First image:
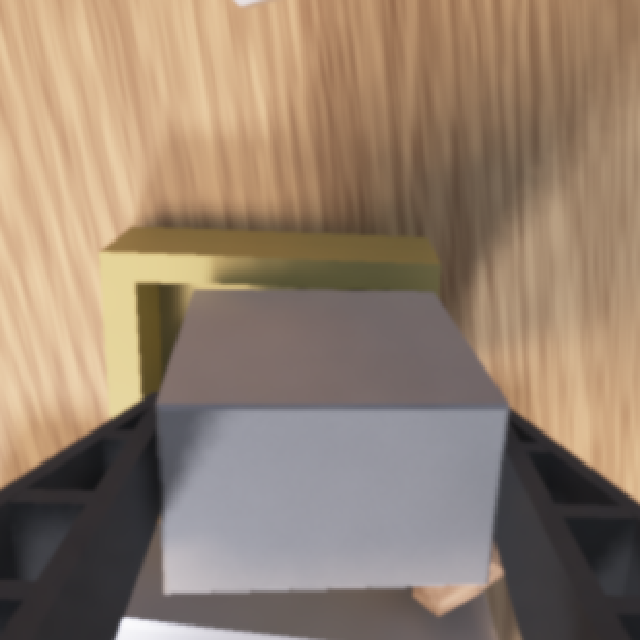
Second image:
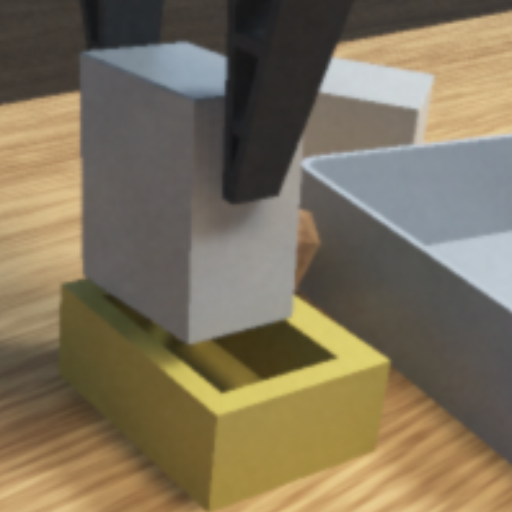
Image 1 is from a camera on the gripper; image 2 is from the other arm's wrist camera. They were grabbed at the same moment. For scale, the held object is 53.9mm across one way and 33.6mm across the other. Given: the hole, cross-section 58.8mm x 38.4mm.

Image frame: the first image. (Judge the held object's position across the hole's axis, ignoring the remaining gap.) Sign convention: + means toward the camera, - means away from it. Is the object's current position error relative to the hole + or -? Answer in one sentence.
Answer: The error is +.

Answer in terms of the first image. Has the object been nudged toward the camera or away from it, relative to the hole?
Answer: Toward it

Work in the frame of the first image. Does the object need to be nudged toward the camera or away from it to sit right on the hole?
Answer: Away from it

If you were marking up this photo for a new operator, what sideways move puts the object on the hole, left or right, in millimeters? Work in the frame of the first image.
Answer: Left, 12 mm

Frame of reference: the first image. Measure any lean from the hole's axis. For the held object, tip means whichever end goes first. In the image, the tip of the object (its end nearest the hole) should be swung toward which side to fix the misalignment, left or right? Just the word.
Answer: right

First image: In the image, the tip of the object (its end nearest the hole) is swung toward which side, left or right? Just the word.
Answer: left
